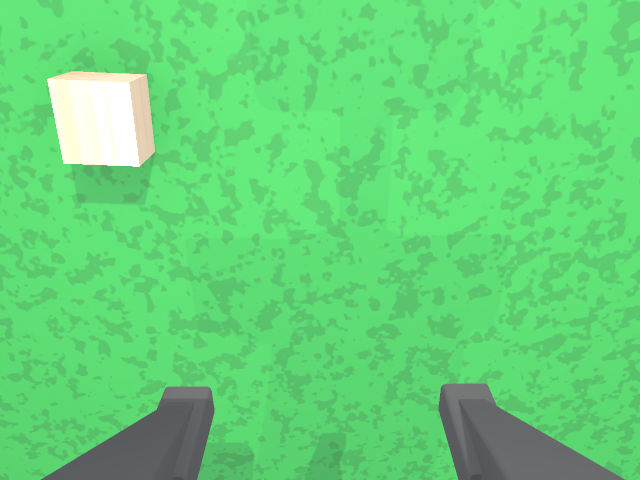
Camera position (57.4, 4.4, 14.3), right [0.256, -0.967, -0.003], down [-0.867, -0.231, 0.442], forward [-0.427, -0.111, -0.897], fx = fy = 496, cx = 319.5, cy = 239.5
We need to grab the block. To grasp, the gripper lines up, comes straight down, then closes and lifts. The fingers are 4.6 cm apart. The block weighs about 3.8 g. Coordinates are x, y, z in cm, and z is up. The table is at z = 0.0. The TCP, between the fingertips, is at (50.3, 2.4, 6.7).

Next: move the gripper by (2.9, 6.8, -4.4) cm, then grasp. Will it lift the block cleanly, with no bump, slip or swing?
No
